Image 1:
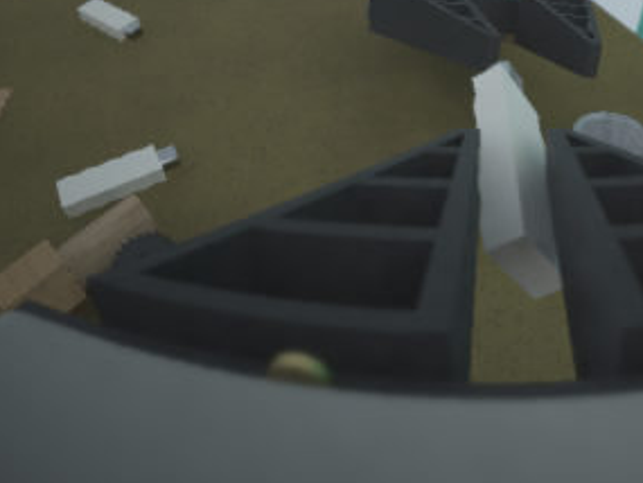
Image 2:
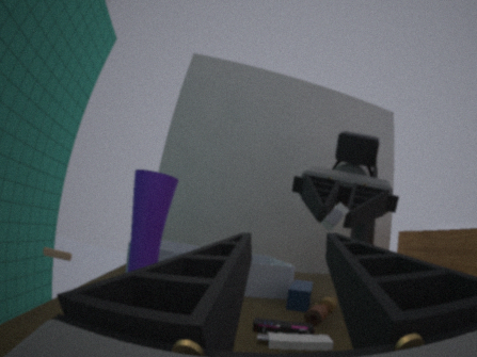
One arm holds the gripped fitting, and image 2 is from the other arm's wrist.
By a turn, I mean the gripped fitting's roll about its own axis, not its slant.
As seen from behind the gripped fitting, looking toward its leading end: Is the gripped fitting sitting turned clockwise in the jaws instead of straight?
No
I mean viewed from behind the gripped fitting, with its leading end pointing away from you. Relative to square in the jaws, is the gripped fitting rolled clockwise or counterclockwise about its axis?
Counterclockwise
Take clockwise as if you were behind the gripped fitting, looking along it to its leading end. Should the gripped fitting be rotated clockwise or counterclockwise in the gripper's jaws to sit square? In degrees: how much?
31° clockwise
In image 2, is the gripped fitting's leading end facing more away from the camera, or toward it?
Toward
